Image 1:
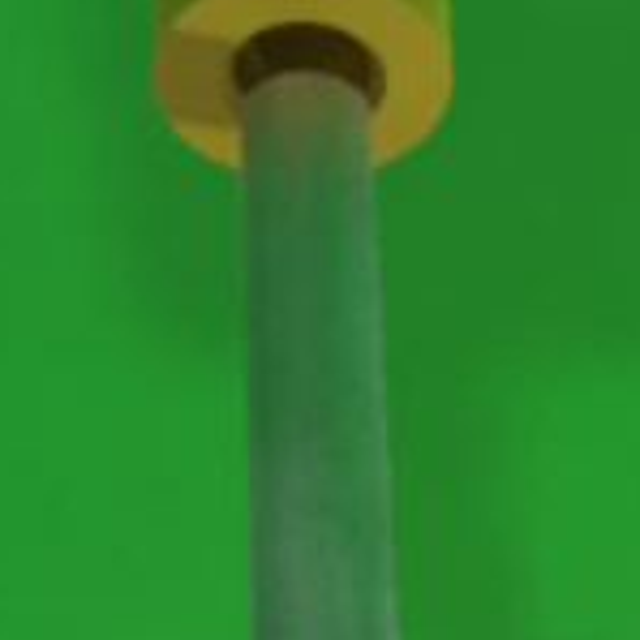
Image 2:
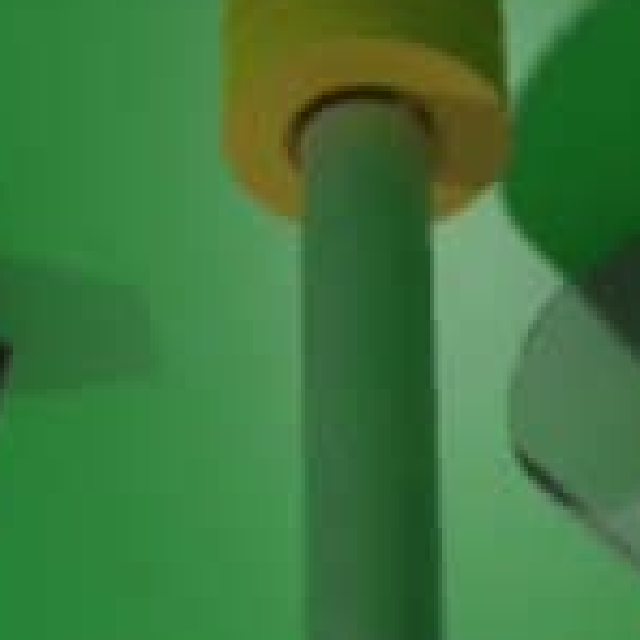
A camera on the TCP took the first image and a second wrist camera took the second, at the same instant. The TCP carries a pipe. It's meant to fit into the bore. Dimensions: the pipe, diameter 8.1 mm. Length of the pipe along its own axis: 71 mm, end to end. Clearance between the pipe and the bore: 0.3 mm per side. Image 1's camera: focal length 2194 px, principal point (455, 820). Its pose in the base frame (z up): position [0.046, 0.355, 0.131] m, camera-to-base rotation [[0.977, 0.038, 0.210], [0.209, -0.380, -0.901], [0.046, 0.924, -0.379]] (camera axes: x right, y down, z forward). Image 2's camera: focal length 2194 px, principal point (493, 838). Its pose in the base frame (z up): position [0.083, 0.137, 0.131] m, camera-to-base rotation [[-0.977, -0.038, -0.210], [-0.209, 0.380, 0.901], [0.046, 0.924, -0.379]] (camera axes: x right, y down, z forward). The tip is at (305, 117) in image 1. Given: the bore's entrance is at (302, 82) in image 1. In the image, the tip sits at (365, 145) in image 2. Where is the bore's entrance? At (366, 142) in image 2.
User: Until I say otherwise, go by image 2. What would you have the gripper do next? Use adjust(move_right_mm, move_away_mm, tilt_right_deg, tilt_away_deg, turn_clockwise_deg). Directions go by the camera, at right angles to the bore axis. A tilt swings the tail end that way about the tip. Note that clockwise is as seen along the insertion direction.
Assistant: adjust(0.1, 1.5, 1, 0, 0)
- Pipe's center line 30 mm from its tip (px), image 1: (320, 537)
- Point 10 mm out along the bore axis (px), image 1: (306, 214)
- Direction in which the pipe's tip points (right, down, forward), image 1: [-0.06, -0.92, 0.38]
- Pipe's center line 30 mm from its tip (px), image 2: (372, 566)
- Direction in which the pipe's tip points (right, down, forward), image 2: [-0.04, -0.92, 0.38]
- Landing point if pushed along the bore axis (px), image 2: (364, 127)
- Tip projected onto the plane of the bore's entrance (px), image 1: (304, 98)
